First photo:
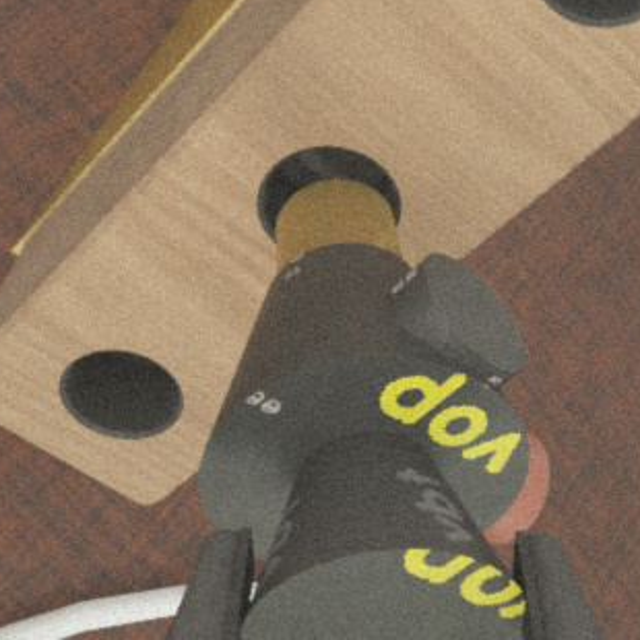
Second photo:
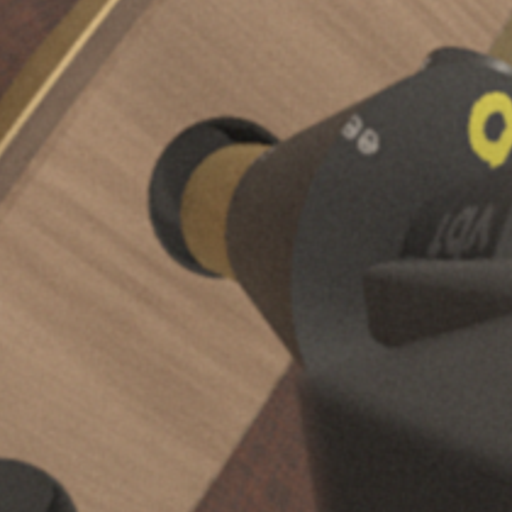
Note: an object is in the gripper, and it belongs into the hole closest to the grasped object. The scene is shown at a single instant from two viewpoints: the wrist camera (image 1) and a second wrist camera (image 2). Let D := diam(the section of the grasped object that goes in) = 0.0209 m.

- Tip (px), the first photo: (334, 224)
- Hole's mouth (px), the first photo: (328, 207)
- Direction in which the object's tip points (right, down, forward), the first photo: [-0.07, -0.53, 0.85]
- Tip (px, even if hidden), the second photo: (240, 211)
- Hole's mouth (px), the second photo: (226, 198)
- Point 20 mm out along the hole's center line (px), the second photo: (275, 210)
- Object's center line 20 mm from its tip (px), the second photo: (306, 227)
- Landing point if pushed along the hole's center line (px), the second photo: (234, 209)
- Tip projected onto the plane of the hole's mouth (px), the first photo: (335, 216)

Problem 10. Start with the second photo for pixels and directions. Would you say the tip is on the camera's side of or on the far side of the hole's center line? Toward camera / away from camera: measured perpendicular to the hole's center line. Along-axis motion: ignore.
Far side

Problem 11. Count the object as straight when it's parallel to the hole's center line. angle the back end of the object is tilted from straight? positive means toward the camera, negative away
-7°

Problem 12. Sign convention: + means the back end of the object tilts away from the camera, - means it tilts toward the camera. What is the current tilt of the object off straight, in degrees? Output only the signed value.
+7

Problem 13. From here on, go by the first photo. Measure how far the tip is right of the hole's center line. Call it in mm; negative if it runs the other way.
1.3

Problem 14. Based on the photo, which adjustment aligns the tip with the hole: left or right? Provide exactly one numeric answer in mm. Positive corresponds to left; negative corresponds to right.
1.3
